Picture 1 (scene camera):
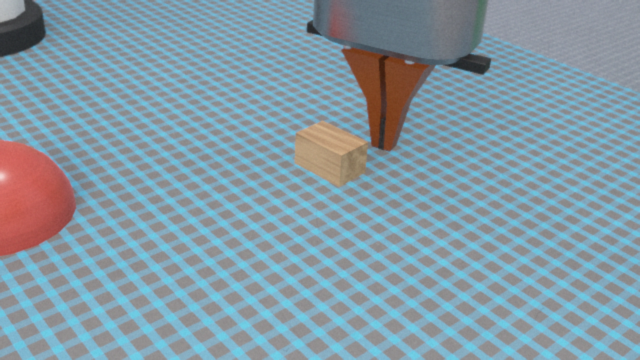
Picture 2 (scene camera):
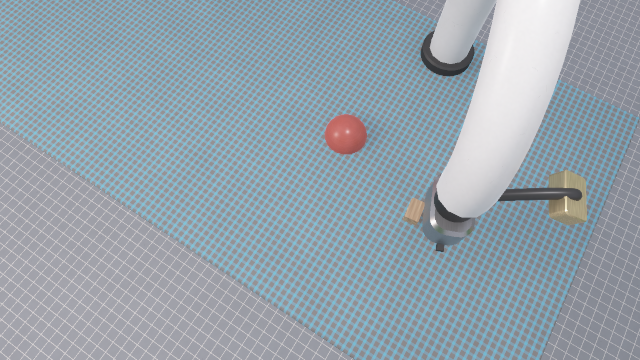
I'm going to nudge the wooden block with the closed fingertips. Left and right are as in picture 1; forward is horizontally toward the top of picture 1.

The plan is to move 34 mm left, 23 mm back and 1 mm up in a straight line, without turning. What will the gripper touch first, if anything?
The wooden block
